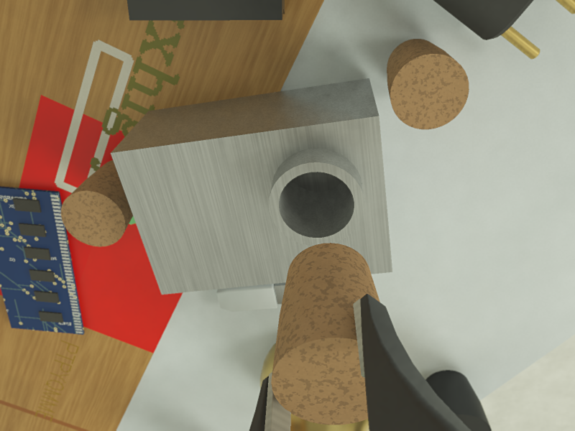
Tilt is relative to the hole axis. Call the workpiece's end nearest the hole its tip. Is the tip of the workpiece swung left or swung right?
It's swung left.

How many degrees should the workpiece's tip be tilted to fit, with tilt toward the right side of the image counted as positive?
2°

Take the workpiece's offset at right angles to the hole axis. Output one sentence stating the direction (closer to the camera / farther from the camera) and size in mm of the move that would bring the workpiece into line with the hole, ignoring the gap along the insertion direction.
Move it 3.2 mm farther from the camera.

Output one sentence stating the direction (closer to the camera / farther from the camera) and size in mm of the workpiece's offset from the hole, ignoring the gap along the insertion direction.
The workpiece is 3.2 mm closer to the camera.

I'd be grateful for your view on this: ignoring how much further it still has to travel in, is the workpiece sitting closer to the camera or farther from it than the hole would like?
closer

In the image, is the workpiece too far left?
No

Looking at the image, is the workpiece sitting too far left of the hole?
No

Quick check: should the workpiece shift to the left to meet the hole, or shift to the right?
It should shift to the left.

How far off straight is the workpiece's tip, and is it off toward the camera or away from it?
2°, toward the camera

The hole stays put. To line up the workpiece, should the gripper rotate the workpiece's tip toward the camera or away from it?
Rotate the tip 2° away from the camera.
